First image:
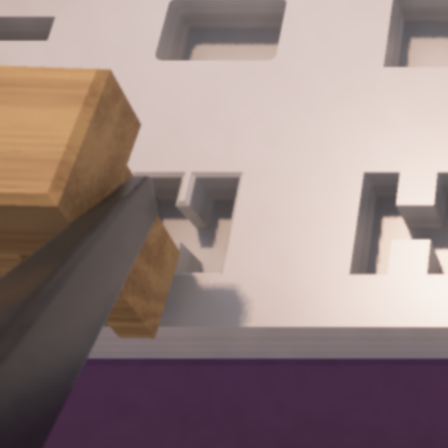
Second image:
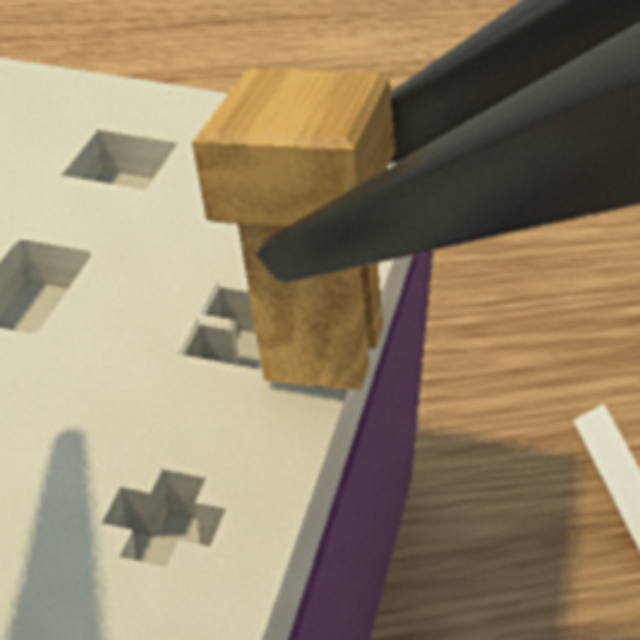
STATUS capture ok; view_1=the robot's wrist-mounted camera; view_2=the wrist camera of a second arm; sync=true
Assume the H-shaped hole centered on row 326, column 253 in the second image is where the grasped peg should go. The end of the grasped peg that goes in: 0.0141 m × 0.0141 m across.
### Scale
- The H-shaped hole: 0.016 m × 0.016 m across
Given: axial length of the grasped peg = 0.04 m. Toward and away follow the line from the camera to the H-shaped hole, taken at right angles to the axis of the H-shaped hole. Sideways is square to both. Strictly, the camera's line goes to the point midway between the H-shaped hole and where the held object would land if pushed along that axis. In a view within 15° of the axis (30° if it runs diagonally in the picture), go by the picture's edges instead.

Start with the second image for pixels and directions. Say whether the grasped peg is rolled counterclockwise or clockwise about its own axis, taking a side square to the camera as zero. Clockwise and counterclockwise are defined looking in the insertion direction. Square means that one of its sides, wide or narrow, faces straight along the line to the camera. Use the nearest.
Clockwise

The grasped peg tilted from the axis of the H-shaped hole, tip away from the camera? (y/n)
No

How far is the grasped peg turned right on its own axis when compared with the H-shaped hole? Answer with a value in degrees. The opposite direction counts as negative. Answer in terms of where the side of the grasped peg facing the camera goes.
0

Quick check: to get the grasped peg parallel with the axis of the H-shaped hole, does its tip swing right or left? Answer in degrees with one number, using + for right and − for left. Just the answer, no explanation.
-6

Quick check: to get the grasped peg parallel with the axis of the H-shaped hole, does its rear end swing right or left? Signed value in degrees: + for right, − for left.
6

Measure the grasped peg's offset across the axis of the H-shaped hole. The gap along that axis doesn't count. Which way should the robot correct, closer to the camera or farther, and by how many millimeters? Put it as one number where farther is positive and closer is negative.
+8.4 mm
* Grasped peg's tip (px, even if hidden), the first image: [120, 295]
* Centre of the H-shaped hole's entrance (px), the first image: [176, 222]
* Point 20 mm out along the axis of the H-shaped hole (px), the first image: [117, 160]
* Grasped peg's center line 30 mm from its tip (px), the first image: [32, 178]
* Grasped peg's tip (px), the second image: [325, 357]
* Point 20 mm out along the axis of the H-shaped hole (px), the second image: [249, 218]
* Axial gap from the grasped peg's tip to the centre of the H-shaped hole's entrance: 1.4 mm
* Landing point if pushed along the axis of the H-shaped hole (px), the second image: [325, 364]
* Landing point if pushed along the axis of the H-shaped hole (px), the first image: [124, 298]

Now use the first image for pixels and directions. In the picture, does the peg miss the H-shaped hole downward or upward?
It misses downward in the picture.

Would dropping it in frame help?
No
